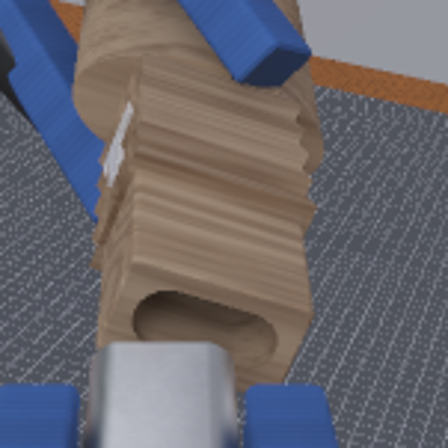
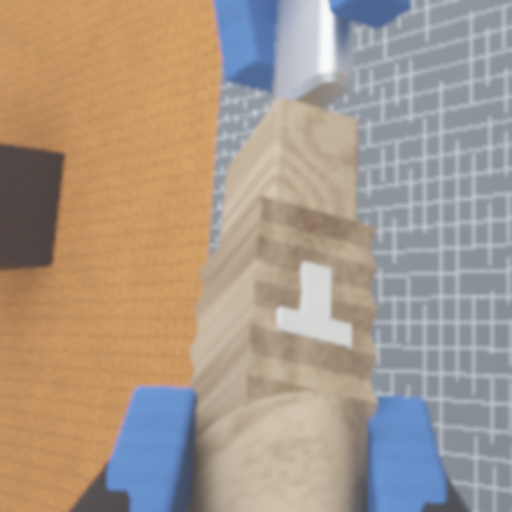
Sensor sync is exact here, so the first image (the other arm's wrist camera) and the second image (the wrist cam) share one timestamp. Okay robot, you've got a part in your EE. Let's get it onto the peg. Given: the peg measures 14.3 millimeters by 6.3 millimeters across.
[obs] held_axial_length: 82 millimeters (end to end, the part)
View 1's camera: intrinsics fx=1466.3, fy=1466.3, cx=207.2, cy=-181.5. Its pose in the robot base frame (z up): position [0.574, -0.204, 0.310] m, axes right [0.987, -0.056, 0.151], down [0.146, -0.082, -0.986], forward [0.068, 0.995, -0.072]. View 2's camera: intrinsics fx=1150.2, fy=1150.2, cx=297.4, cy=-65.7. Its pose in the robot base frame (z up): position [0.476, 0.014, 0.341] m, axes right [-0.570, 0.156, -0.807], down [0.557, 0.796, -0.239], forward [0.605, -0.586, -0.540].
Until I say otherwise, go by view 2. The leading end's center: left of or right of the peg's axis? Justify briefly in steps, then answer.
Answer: Leading end at (290, 144), peg at (311, 102)
Gap along the axis ≈ 5.0 mm
Pushed straight on, it lands at (292, 115)
Its miss has a component of 19.1 px left
Scale that way ≈ 6.96 px/mm
Offset = 19.1 / 6.96 = 2.7 mm
So: left

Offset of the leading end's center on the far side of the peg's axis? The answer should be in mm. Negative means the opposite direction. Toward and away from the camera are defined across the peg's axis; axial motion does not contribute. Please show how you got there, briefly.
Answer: View 2: leading end at (290, 144), peg at (311, 102)
View 1: leading end at (204, 331), peg at (162, 362)
Let g be the gap along the axis, d the offset away from view 2's camera, and s the offset to the right in view 2
s ≈ -2.8 mm
In view 2 it looks 6.0 mm out along the axis: 0.81 g + 0.58 d + 0.01 s = 6.0
In view 1 it looks 3.0 mm out along the axis: 0.62 g - 0.52 d - 0.59 s = 3.0
Solving: g = 5.0 mm, d = 3.4 mm
So: 3.4

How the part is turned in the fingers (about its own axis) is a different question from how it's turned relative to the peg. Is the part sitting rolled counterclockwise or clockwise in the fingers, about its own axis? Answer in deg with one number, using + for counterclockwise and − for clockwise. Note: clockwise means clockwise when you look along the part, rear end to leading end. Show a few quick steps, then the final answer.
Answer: Across its leading end, its midline runs from (251, 133) to (329, 155)
Square in the fingers, that would run from (248, 142) to (333, 146)
So it's rolled about 22° clockwise
So: -22

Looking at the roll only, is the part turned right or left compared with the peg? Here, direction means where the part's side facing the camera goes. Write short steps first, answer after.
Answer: Across its leading end, its midline runs from (251, 133) to (329, 155)
Matched to the peg, that would run from (258, 126) to (321, 161)
So it's rolled about 19° left
So: left
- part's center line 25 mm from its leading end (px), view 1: (201, 195)
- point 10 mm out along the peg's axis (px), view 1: (163, 300)
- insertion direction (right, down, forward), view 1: [0.02, 0.31, -0.95]
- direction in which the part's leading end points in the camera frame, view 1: [0.02, 0.32, -0.95]
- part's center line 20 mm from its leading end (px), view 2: (283, 274)
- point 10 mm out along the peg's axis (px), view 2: (310, 162)
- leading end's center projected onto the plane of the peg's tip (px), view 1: (205, 364)
